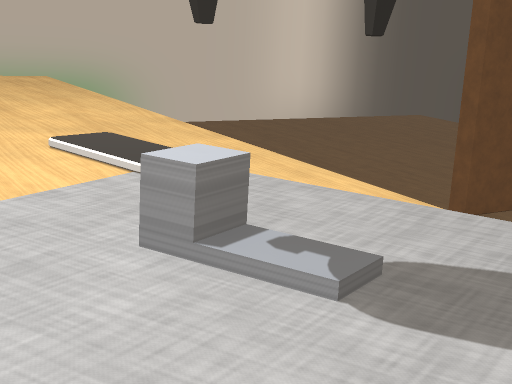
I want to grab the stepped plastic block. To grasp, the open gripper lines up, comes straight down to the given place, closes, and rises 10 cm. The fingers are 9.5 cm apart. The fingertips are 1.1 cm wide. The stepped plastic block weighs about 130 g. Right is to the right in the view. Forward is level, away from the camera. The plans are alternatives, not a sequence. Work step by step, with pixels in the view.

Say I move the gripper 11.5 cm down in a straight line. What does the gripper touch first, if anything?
Path of the gripper's tip: (282, 29) to (268, 256)
Height above the table: 12.1 cm to 0.6 cm
After 7.0 cm, a finger hits the stepped plastic block at (195, 157).
Answer: The stepped plastic block

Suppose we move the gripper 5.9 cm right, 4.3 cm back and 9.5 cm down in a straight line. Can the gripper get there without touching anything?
Path of the gripper's tip: (282, 29) to (401, 249)
Height above the table: 12.1 cm to 2.7 cm
Nothing is in the way.
Answer: Yes.

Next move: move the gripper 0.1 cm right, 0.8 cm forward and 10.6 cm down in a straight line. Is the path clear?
Path of the gripper's tip: (282, 29) to (270, 235)
Height above the table: 12.1 cm to 1.5 cm
After 7.0 cm, a finger hits the stepped plastic block at (197, 154).
Answer: No

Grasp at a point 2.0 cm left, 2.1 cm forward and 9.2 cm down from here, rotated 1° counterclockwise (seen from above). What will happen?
Open fingertips: (165, 185) and (308, 217)
Their height above the table: 2.9 cm
Way in: clear.
The fingers overlap it by 2.2 cm from their tips.
Width at the pads: 3.6 cm
Once gripped, the pads press on it head-on.
Weight: about 130 g
Center of mass: (222, 216), 1.8 cm horizontally from the middle of where it's gripped
The pads can hold that.
Answer: It's held firmly, and lifts cleanly.

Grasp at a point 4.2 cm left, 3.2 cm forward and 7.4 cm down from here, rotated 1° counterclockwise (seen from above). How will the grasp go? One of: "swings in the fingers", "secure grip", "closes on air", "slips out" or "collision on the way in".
Open fingertips: (131, 149) and (268, 176)
Their height above the table: 4.7 cm
Way in: clear.
The fingers overlap it by 0.5 cm from their tips.
Width at the pads: 3.6 cm
Once gripped, the pads press on it head-on.
Weight: about 130 g
Center of mass: (222, 216), 1.9 cm horizontally from the middle of where it's gripped
The pads can hold that.
Answer: secure grip
